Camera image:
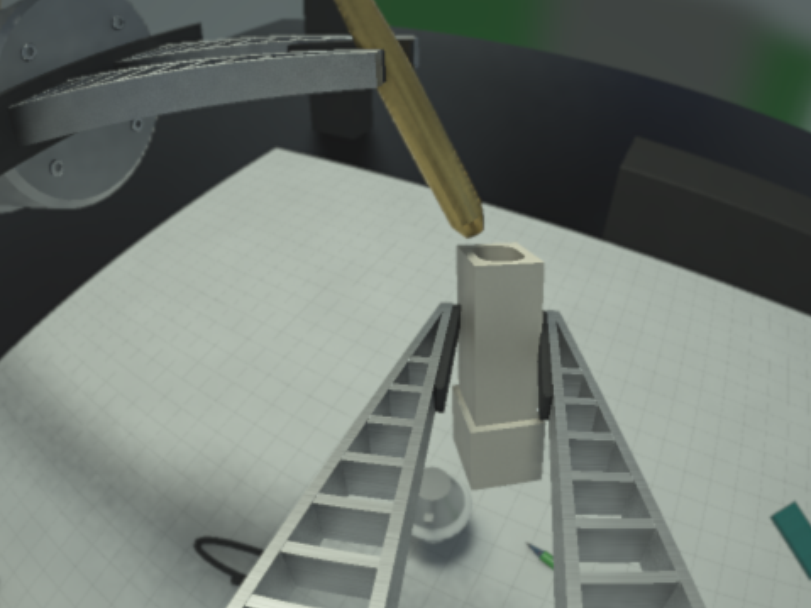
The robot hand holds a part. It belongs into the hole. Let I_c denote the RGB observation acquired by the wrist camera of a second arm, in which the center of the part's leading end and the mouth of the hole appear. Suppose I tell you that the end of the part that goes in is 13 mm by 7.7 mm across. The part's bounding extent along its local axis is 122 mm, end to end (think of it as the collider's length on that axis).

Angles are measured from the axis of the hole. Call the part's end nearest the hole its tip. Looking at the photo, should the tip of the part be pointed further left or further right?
It should be pointed further left.
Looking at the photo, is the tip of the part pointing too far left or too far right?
It's pointing too far right.
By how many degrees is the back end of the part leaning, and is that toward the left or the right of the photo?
25°, toward the left.
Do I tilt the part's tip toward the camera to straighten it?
Yes.
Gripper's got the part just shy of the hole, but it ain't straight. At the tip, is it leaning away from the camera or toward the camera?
Away
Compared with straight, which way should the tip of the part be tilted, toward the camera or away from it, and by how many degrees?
Toward the camera, 11°
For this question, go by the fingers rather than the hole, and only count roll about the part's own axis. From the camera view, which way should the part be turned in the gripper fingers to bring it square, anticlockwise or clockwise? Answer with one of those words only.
clockwise
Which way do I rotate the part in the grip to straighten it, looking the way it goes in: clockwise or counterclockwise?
clockwise
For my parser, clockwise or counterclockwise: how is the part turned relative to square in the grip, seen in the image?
counterclockwise
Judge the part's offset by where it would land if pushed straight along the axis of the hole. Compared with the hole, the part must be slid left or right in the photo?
Right
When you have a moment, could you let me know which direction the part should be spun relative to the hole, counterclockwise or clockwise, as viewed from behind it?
Counterclockwise
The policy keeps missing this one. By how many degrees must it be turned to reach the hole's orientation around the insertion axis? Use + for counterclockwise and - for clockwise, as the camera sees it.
10°
